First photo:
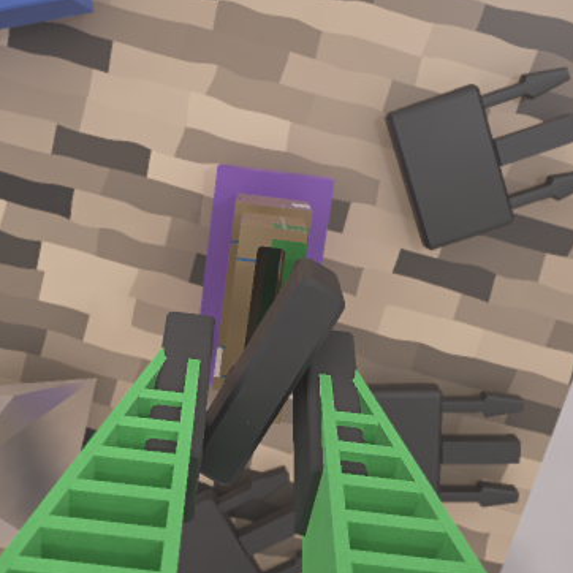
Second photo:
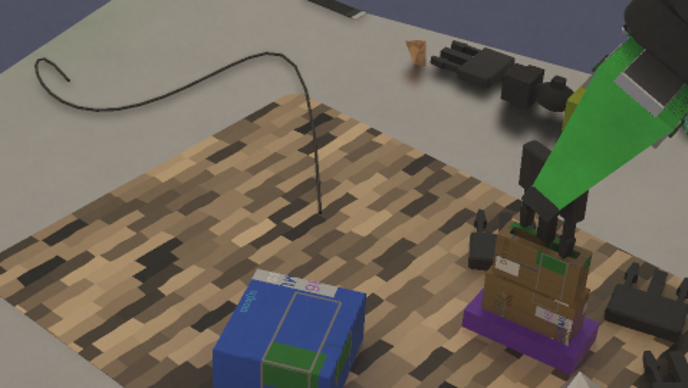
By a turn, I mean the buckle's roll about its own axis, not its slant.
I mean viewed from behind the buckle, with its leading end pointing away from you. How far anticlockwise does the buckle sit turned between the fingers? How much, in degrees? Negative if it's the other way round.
-23
